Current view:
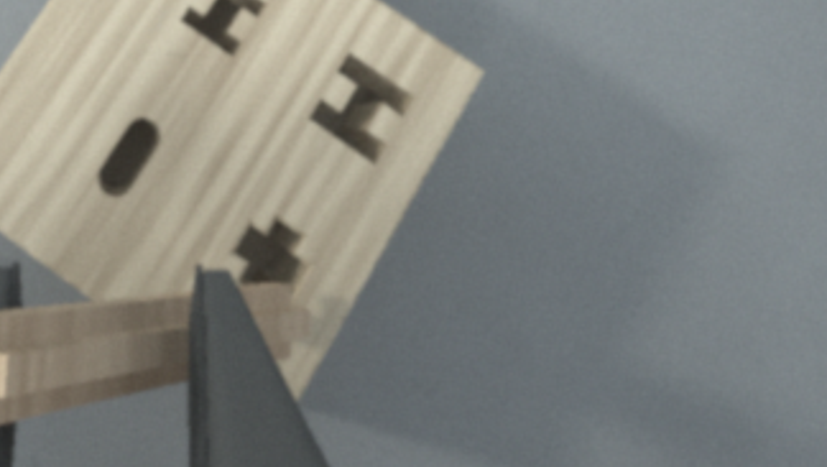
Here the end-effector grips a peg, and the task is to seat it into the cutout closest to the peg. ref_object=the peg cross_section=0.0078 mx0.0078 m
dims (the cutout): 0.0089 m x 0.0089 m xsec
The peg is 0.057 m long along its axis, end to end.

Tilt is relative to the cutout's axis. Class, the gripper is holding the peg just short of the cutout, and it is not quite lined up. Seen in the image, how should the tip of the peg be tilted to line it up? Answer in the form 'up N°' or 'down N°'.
up 4°

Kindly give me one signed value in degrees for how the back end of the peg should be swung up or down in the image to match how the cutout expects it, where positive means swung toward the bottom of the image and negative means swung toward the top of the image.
+4°

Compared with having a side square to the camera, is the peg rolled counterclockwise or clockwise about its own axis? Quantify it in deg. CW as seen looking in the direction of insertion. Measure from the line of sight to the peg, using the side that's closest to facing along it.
Clockwise, 12°

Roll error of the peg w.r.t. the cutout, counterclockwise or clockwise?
Counterclockwise

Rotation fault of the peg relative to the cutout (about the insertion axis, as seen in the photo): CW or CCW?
CCW

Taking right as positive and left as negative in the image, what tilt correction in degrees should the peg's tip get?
-33°

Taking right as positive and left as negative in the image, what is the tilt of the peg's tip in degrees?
33°

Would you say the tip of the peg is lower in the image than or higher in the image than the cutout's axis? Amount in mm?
Lower, 6.1 mm

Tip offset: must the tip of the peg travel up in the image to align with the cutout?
Yes
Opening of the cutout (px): [271, 259]
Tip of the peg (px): [280, 319]
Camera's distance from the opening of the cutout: 15.8 cm
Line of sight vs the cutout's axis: 10°

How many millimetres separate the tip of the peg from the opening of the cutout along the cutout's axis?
Hard to tell from nearly end-on: about 0 to 12 mm. A look from the side would help.
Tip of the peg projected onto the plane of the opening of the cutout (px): [274, 313]
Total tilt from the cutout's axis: 34°
